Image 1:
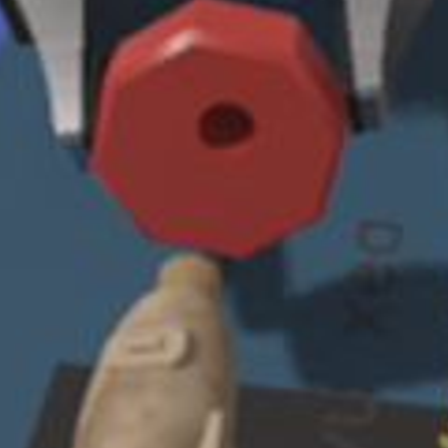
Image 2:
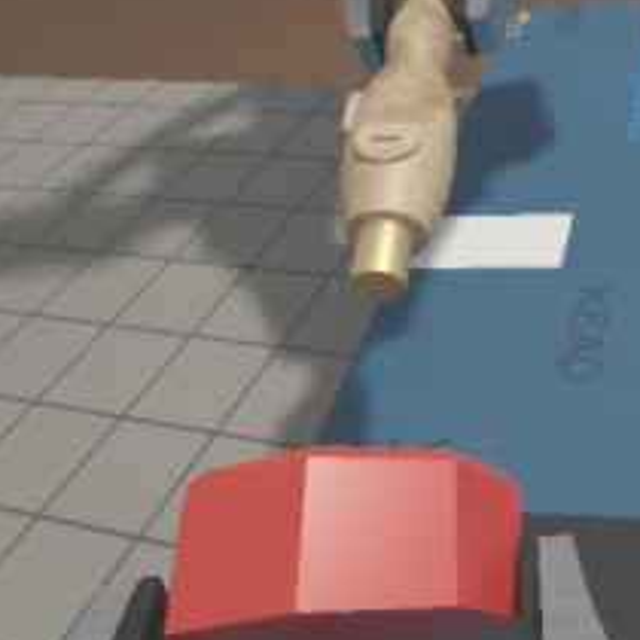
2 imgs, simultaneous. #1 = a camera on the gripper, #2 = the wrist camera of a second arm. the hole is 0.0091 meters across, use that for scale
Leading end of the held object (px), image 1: (191, 276)
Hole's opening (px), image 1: (226, 129)
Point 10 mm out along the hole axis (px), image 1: (220, 158)
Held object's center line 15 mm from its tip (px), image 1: (172, 359)
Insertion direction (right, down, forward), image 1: [-0.02, -0.45, 0.89]
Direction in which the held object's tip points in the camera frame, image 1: [0.03, -0.60, 0.80]
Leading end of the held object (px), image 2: (377, 286)
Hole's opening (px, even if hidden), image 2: (324, 482)
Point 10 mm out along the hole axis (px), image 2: (329, 399)
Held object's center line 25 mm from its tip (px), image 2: (400, 157)
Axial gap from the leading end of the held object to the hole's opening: 28.7 mm
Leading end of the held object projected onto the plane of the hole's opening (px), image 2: (369, 495)
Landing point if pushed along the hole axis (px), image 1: (212, 176)
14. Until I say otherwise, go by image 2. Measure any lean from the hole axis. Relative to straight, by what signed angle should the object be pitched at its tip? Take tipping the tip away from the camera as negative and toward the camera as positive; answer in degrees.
-8°
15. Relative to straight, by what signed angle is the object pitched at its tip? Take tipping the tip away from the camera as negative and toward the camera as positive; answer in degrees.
+8°
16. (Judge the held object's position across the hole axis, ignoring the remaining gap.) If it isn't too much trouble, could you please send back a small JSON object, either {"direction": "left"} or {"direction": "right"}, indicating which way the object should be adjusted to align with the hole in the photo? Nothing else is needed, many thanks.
{"direction": "left"}
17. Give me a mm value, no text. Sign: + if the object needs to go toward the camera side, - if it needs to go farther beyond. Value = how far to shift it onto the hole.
6.8
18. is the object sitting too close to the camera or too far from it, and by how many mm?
too far from the camera, 6.8 mm
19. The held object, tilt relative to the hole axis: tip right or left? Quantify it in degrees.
7 degrees left
